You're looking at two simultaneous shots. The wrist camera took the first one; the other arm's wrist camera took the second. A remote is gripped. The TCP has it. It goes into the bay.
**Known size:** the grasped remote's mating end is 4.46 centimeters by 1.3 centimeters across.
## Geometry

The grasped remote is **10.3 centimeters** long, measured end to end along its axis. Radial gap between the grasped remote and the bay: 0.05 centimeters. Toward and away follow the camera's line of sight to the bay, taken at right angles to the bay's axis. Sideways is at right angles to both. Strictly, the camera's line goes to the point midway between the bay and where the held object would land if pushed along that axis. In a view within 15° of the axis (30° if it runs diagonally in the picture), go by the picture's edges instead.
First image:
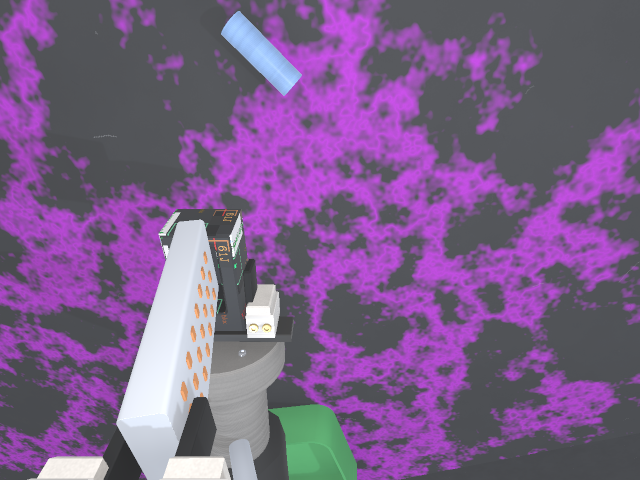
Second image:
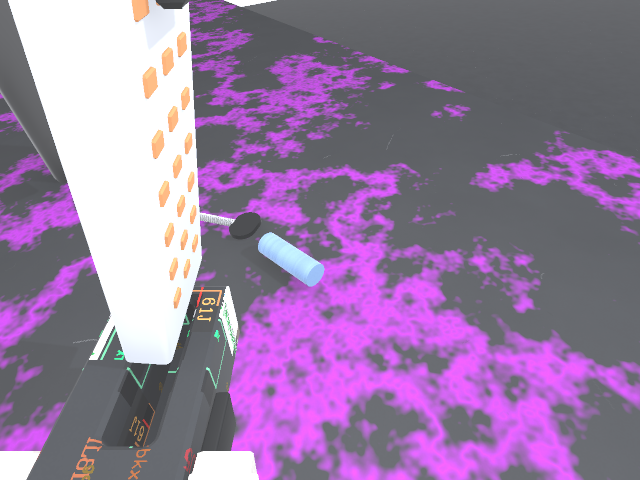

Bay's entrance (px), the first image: [208, 283]
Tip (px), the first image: [199, 257]
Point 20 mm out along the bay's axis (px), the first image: [197, 307]
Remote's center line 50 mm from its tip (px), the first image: [186, 328]
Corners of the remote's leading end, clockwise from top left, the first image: [176, 221], [203, 219], [219, 289], [195, 292]
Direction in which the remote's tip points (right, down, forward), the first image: [-0.16, -0.54, 0.83]
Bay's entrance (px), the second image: [153, 362]
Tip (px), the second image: [168, 301]
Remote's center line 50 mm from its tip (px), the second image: [149, 173]
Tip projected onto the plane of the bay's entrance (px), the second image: [171, 308]
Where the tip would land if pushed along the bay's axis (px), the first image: [201, 253]
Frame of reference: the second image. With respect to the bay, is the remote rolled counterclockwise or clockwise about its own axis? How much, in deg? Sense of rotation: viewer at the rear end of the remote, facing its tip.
Counterclockwise, 1°
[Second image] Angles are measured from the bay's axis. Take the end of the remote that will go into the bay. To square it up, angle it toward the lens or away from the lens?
Toward the lens
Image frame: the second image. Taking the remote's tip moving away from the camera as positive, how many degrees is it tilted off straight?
7°
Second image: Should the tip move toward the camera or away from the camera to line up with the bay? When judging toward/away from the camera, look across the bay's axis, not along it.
Toward
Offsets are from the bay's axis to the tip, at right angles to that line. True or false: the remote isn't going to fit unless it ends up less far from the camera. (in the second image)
True
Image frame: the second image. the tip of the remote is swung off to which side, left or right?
left
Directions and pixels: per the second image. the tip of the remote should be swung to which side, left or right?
right
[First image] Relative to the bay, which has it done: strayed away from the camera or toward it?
toward
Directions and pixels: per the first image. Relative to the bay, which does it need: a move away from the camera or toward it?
away
